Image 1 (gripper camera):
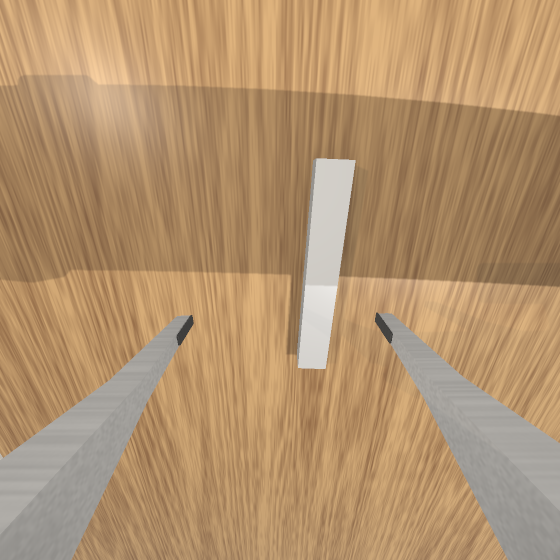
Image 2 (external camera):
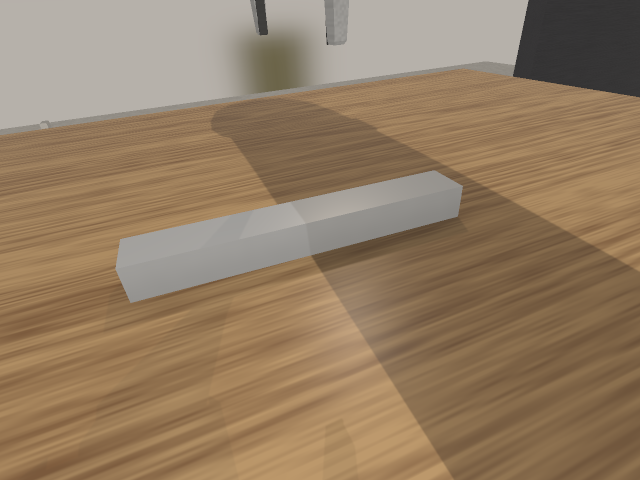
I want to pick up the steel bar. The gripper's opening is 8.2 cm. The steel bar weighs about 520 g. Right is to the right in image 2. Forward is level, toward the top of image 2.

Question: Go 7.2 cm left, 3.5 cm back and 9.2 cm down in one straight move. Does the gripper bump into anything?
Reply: Yes
